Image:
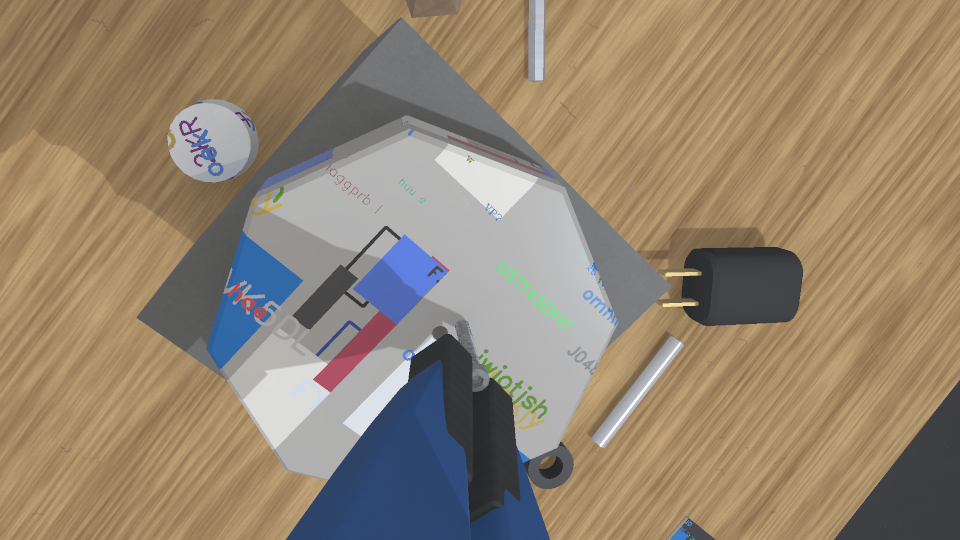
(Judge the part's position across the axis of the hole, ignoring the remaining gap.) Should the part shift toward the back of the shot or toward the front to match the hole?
Toward the back
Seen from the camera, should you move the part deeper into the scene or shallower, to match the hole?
Deeper
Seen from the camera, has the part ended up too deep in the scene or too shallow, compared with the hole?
Too shallow
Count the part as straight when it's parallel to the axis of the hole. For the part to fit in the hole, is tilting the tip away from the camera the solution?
Yes
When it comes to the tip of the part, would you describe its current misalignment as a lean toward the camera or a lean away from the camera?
Toward
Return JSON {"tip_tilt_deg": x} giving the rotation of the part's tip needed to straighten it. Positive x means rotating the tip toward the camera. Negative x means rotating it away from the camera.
{"tip_tilt_deg": -2}
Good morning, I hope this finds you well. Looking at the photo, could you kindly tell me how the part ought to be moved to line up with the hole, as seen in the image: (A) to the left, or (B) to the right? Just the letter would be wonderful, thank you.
A
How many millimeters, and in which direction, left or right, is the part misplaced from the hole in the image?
4.7 mm, right
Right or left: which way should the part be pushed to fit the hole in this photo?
It should be pushed to the left.
